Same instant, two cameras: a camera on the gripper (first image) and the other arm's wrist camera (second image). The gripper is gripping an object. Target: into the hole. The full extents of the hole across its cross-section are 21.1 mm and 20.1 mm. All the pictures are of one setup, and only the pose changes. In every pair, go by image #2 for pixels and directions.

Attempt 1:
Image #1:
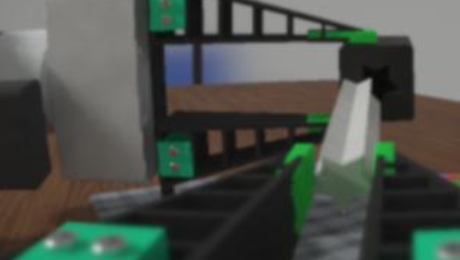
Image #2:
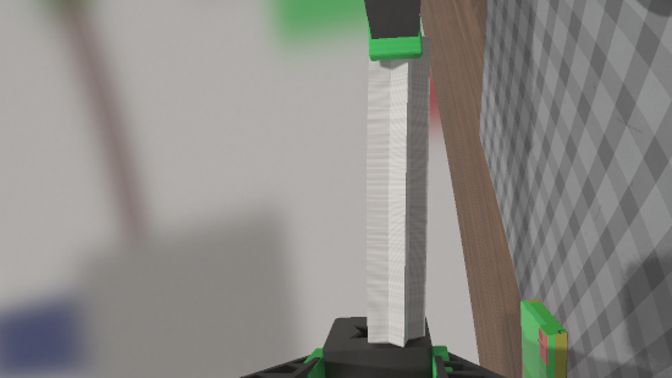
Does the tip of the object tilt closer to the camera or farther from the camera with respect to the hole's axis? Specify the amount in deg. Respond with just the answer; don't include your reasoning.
closer, 1°
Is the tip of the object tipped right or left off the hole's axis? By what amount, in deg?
left, 2°
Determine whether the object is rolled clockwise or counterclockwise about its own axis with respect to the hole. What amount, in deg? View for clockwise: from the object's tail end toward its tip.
0°
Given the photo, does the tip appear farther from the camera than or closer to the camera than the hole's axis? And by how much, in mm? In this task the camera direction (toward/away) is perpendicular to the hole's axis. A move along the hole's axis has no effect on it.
closer, 9.2 mm

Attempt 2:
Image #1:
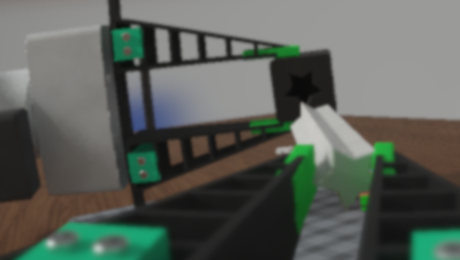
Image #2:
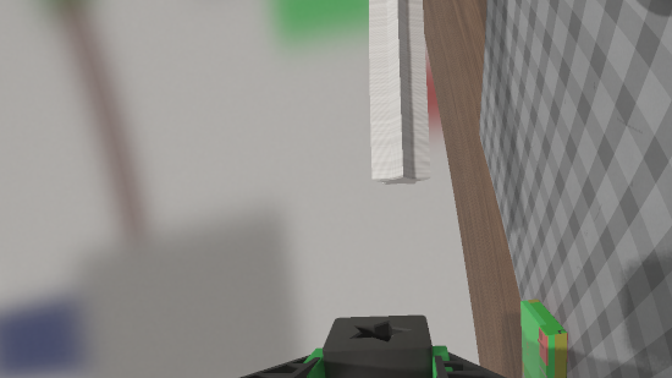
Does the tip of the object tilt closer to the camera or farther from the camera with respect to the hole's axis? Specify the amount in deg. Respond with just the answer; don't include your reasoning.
closer, 8°
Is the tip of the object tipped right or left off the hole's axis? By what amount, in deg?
right, 1°
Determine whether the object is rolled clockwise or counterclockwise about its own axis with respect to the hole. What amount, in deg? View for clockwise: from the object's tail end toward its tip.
clockwise, 14°
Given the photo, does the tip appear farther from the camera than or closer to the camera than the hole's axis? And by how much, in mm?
farther, 5.9 mm

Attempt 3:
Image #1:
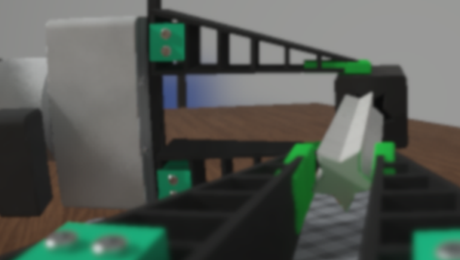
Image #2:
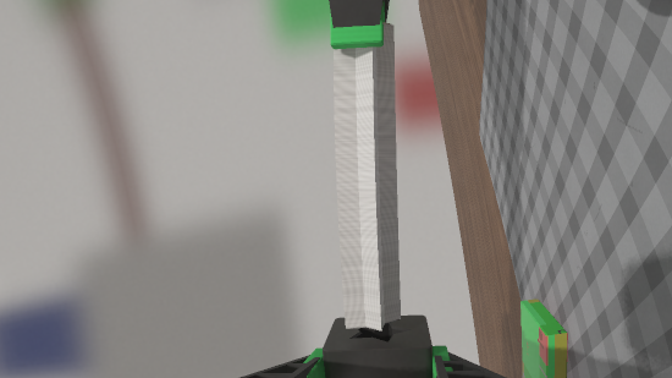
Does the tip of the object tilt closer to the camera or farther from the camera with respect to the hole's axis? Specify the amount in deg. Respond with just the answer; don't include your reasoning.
farther, 2°
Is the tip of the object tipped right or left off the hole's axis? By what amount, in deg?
0°
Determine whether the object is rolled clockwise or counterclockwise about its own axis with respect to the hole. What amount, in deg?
counterclockwise, 5°
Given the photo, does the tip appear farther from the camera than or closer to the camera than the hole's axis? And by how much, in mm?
closer, 4.7 mm

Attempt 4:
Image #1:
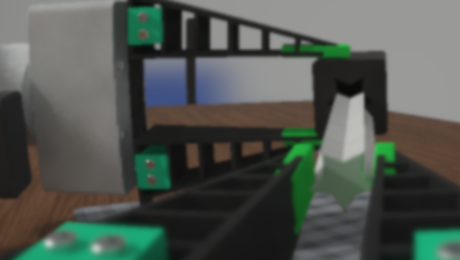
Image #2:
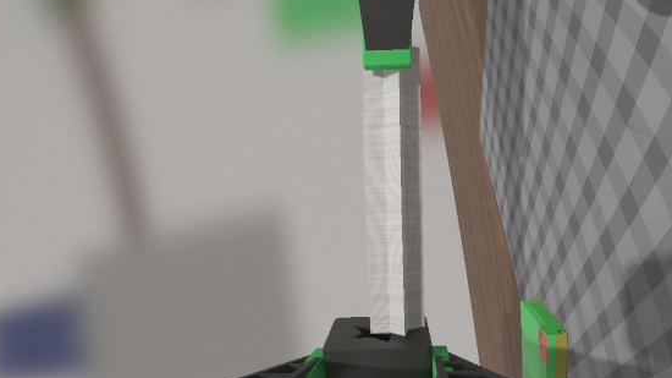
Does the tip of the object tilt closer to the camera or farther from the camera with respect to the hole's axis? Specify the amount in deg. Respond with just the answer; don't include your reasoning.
closer, 2°
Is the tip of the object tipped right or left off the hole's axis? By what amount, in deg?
0°
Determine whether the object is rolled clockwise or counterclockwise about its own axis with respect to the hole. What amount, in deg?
0°

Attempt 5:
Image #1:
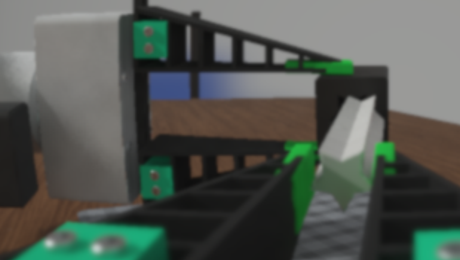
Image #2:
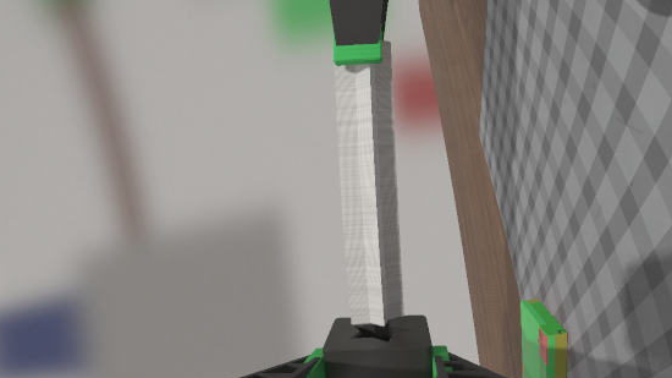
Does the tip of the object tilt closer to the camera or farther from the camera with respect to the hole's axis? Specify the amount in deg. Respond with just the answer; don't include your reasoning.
0°
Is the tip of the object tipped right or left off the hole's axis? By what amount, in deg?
right, 1°
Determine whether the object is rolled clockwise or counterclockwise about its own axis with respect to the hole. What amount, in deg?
counterclockwise, 1°
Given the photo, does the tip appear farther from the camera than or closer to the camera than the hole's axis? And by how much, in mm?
farther, 5.3 mm

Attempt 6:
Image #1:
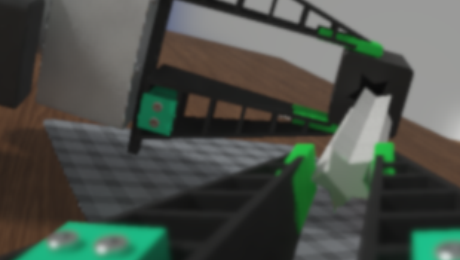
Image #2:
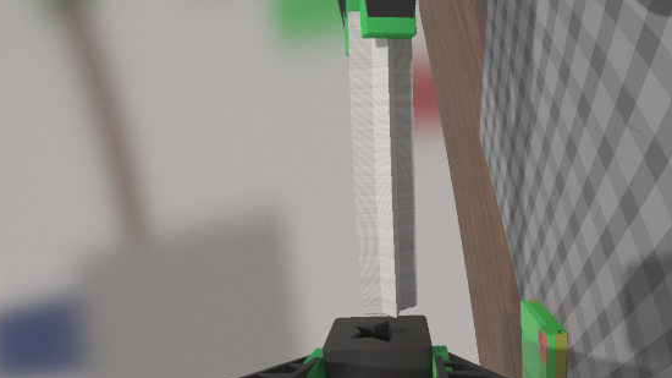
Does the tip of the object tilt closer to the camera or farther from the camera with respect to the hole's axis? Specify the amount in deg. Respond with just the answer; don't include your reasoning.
farther, 8°
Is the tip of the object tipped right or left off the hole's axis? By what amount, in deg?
right, 1°
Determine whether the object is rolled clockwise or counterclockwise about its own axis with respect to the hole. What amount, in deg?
clockwise, 1°
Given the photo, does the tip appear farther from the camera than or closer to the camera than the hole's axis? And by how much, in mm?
farther, 1.9 mm
